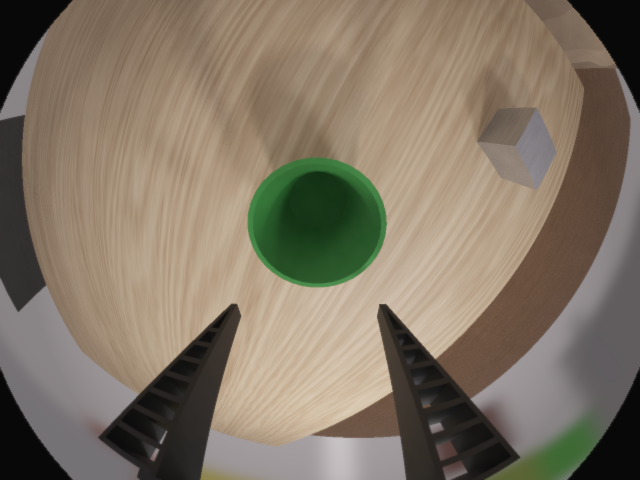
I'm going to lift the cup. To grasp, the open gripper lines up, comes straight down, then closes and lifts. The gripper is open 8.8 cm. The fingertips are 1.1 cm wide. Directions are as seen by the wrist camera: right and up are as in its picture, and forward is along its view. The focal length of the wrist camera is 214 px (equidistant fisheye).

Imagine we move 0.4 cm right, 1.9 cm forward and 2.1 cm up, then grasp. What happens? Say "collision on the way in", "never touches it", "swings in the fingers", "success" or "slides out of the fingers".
slides out of the fingers
